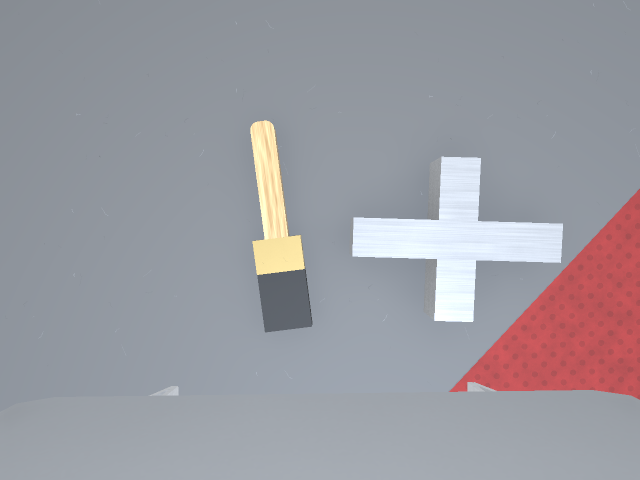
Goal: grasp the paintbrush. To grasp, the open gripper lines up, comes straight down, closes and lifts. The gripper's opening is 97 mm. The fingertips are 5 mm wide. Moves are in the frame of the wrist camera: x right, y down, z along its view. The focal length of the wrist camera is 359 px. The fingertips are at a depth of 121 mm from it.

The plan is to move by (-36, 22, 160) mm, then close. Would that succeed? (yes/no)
no

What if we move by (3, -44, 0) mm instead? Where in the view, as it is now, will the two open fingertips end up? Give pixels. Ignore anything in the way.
(187, 260) and (476, 256)

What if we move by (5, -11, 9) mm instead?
(203, 350) and (472, 347)

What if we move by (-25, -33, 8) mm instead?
(117, 290) and (388, 286)

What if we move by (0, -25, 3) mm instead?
(181, 316) and (464, 312)

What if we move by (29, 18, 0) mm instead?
(264, 446) and (553, 443)

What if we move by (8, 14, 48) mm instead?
(236, 378) and (443, 376)

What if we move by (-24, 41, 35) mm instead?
(155, 452) and (379, 449)
